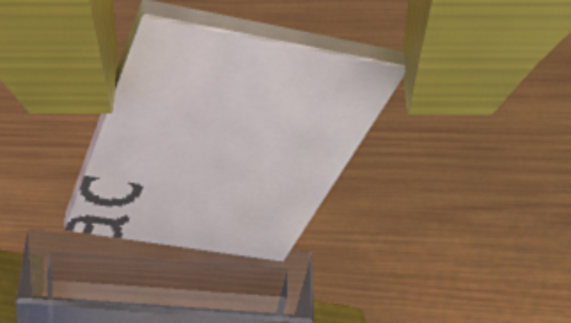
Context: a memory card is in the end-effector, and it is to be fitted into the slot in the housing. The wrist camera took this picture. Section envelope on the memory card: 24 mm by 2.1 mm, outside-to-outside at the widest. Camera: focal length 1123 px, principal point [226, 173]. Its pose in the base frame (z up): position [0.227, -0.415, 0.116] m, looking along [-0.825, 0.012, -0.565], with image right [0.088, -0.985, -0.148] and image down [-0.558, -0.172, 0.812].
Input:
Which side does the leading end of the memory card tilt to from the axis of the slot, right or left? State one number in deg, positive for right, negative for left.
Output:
-12

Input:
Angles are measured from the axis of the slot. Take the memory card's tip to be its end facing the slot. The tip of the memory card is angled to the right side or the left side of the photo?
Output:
It is angled to the left side.

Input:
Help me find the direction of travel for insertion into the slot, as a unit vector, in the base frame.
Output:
[-1.00, 0.00, 0.07]

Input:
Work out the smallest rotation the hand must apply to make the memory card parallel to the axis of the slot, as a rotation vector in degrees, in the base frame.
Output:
[1, -2, 12]

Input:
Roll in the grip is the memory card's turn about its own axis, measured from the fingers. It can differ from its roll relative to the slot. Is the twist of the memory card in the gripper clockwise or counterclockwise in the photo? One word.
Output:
counterclockwise

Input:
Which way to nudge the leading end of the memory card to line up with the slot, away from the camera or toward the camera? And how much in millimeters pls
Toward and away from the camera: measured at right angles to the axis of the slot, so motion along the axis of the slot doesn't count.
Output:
toward, 2.7 mm

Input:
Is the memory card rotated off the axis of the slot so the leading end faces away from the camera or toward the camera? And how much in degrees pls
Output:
toward, 1 degree

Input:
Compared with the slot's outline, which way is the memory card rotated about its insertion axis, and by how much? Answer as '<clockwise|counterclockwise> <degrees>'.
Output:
counterclockwise 4

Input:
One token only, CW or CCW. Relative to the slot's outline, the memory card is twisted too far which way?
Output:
CCW

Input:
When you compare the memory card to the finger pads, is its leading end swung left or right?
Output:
left
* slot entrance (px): [168, 273]
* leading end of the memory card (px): [176, 239]
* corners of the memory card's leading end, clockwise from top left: [64, 214], [281, 246], [282, 262], [64, 231]
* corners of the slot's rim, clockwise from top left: [50, 250], [287, 268], [287, 297], [46, 279]
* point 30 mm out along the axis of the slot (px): [189, 83]
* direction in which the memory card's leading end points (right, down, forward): [-0.31, 0.59, 0.75]
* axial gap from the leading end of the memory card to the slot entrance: 2.7 mm
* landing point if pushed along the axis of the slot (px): [174, 253]
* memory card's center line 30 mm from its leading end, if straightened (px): [198, 38]
